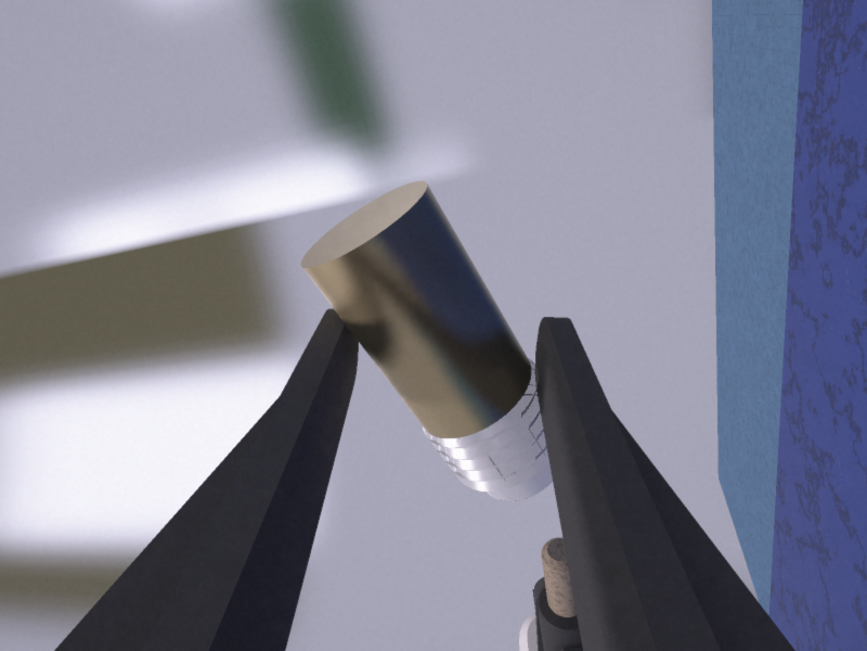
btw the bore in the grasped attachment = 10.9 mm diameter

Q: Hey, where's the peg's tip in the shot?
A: (560, 549)
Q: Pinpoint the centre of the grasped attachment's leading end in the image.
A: (522, 463)
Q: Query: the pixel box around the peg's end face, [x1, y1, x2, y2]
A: [547, 538, 574, 561]
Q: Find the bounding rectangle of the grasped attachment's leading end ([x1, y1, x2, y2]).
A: [482, 429, 565, 502]
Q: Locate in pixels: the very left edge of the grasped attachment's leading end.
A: (482, 477)
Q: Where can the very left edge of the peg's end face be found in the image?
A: (547, 550)
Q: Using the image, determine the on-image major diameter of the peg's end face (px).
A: 27 px
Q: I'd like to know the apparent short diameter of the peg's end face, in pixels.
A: 23 px
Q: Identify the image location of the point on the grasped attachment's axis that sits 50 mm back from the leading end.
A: (406, 287)
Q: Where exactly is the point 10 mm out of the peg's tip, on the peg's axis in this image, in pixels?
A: (558, 524)
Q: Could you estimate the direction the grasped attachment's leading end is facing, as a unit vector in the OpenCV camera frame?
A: [0.50, 0.75, 0.44]
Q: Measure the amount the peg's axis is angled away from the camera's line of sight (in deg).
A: 36°
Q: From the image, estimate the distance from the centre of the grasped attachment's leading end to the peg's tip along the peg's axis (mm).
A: 32.3 mm
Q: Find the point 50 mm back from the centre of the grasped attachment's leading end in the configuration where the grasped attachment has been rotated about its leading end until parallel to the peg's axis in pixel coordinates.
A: (492, 259)
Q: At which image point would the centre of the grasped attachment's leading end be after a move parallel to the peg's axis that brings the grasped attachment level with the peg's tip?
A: (535, 554)
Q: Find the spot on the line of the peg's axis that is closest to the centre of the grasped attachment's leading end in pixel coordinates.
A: (550, 458)
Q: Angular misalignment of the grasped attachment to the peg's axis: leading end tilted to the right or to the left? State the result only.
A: right
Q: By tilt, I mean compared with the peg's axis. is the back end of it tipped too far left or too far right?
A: left
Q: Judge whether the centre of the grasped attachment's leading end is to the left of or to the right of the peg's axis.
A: left
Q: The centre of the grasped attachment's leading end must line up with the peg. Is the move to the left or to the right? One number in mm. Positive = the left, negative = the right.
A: -6.4
